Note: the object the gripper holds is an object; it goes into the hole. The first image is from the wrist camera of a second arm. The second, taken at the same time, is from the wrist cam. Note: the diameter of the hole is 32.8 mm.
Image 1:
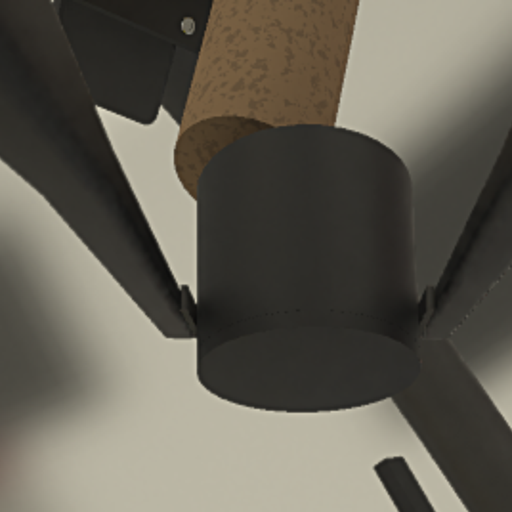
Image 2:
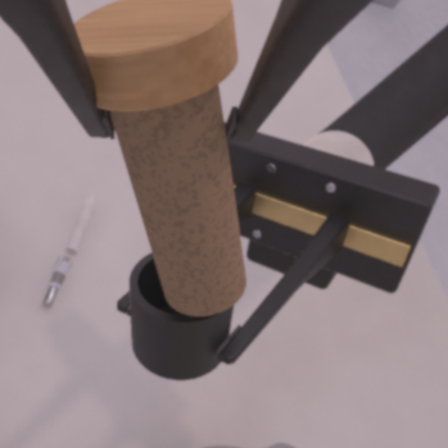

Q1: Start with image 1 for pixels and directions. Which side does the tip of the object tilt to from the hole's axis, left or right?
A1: Left
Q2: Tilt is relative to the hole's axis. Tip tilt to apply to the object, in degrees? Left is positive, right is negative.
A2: -11.2°
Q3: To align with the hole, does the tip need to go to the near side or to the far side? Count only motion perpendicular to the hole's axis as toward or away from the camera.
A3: Near side
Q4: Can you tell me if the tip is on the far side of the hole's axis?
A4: Yes
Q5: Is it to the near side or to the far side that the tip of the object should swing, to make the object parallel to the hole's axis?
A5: Far side
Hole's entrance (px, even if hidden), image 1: (304, 198)
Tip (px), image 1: (247, 177)
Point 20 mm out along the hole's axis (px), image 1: (301, 100)
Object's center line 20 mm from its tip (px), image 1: (267, 93)
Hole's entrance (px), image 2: (183, 281)
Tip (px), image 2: (205, 284)
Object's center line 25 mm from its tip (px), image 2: (192, 228)
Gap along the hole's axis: 6.8 mm
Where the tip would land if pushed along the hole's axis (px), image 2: (203, 298)
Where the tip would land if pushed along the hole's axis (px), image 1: (248, 210)
